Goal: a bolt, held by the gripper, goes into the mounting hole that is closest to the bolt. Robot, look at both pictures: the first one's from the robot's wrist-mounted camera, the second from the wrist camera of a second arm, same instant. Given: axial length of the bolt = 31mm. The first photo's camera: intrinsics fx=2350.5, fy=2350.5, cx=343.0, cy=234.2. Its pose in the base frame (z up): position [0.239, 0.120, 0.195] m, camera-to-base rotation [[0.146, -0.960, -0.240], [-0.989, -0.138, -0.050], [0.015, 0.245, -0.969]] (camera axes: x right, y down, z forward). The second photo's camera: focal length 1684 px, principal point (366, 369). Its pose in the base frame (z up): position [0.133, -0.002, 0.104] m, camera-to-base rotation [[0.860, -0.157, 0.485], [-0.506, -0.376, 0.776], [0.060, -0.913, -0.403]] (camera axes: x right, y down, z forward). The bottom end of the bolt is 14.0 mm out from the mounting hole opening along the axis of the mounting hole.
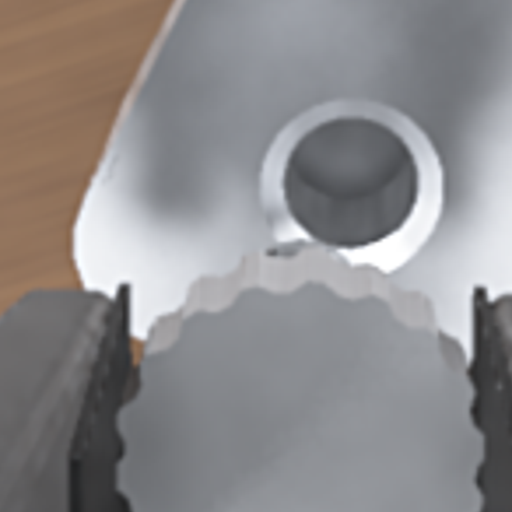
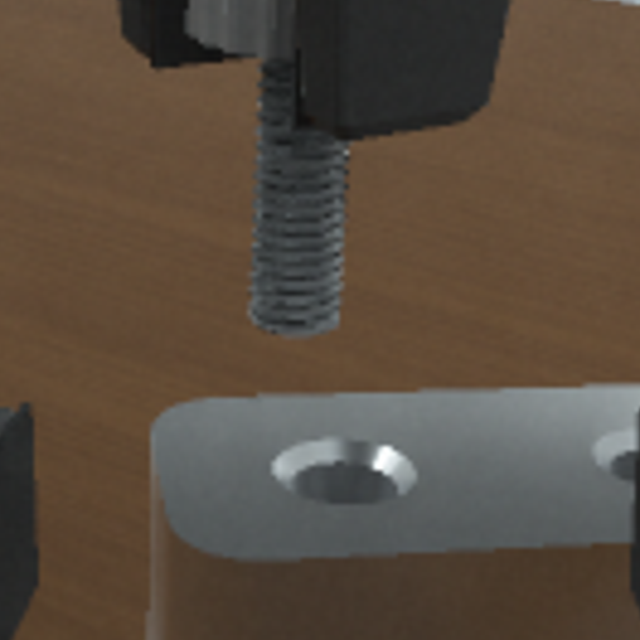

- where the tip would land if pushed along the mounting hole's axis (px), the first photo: (302, 241)

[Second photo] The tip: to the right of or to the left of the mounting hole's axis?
left

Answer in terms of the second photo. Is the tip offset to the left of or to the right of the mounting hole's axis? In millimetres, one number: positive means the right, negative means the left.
-5.1
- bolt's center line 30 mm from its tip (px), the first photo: (300, 452)
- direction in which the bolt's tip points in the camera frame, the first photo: [-0.02, -0.24, 0.97]
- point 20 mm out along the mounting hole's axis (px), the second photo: (358, 259)
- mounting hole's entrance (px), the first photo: (351, 188)
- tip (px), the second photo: (294, 320)
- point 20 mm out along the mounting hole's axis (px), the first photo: (357, 262)
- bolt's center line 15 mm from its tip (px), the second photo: (302, 151)
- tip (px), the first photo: (301, 296)
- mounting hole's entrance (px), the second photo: (344, 470)
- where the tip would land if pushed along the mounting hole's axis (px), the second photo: (287, 466)

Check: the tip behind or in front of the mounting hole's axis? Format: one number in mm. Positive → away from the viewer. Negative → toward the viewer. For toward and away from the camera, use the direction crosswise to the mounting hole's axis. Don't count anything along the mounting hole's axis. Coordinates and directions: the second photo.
0.3

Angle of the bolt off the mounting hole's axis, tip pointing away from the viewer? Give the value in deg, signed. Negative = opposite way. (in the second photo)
0

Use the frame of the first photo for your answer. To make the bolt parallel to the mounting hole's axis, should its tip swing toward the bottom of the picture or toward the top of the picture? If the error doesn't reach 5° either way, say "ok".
ok
